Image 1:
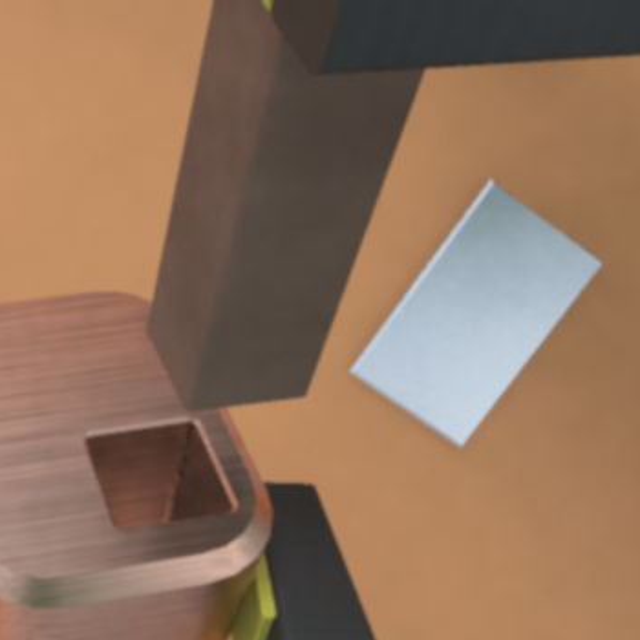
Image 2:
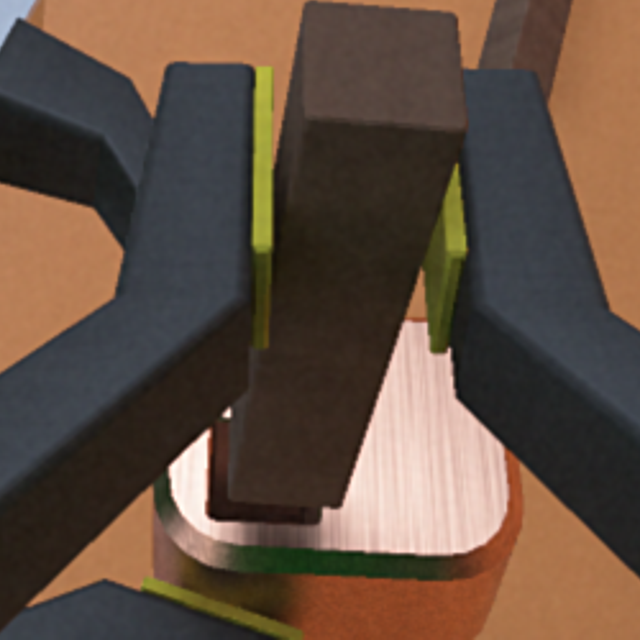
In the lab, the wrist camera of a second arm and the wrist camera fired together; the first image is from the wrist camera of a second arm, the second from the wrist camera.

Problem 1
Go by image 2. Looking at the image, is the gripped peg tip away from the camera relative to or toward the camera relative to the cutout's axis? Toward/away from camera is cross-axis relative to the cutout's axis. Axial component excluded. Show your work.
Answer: Image 2: leading end at (285, 452), cutout at (264, 469)
Image 1: leading end at (223, 363), cutout at (158, 470)
Let g be the gap along the axis, d the offset away from image 2's camera, and s the offset to the right in image 2
s ≈ 1.7 mm
In image 2 it looks 1.6 mm out along the axis: 0.47 g + 0.88 d - 0.01 s = 1.6
In image 1 it looks 9.1 mm out along the axis: 0.64 g - 0.3 d + 0.71 s = 9.1
Solving: g = 10.6 mm, d = -3.8 mm
Final answer: Toward

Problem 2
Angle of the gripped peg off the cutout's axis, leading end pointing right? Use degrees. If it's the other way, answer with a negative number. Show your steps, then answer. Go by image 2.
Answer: Leading end at (285, 452)
30 mm back along its center line: (336, 251)
If it were straight, that would be at (310, 238)
The difference has a component of 26.6 px right
At about 14.49 px/mm, that's 26.6 / 14.49 = 1.8 mm
Its back end leans asin(1.8 / 30) = 3° that way, so its leading end points left
Final answer: -3

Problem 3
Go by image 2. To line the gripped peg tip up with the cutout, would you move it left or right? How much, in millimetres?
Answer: Left, 1.7 mm

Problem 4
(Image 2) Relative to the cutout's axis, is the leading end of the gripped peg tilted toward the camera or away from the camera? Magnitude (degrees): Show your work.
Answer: Leading end at (285, 452)
30 mm back along its center line: (336, 251)
If it were straight, that would be at (310, 238)
The difference has a component of 9.2 px toward the camera
At about 11.69 px/mm, that's 9.2 / 11.69 = 0.8 mm
Its back end leans asin(0.8 / 30) = 2° that way, so its leading end points away from the camera
Final answer: Away, 2°
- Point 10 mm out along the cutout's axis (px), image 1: (178, 387)
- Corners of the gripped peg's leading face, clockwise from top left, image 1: (143, 329), (258, 316), (308, 398), (185, 414)
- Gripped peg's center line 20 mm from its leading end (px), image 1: (290, 124)
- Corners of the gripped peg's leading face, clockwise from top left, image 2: (230, 396), (340, 405), (342, 510), (227, 502)
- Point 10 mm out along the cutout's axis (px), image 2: (269, 413)
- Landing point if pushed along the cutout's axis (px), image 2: (278, 511)
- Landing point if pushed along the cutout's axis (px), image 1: (198, 451)

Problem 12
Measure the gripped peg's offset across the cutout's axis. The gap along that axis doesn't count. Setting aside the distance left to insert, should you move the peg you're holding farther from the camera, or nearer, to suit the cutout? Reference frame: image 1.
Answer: Nearer

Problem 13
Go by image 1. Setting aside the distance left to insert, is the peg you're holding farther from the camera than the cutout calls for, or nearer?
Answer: Farther

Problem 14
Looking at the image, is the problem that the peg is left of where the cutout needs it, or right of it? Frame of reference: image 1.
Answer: It's right of it.

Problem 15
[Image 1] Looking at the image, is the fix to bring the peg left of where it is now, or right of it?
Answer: The fix is to bring it left.
